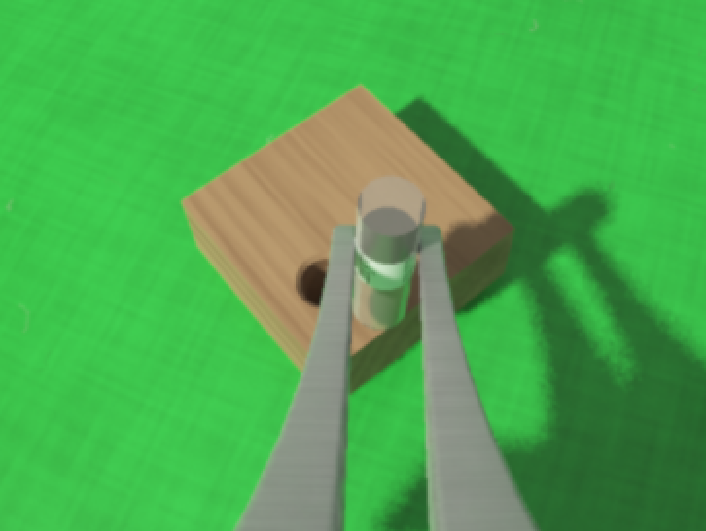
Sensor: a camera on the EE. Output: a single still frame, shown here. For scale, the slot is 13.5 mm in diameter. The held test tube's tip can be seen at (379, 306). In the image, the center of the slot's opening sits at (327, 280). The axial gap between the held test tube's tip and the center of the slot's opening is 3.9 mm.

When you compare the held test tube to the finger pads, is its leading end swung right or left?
left

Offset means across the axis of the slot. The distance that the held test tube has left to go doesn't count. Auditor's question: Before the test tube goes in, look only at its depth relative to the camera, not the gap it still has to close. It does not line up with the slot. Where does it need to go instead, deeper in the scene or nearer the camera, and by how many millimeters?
Deeper in the scene, 10 mm

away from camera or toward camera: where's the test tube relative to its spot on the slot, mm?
toward camera, 10 mm

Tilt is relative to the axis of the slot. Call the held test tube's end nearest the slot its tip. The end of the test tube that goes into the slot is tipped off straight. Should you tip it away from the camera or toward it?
toward

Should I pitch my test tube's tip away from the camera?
No.

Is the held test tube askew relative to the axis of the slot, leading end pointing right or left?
left

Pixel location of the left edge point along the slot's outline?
(300, 282)

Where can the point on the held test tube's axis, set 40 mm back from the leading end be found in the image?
(388, 228)

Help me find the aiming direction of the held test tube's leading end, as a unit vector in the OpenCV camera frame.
[-0.06, 0.54, 0.84]

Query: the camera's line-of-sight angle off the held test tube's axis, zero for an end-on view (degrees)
22 degrees

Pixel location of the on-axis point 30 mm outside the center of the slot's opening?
(319, 217)

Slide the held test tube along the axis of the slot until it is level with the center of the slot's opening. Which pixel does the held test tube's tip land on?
(379, 313)
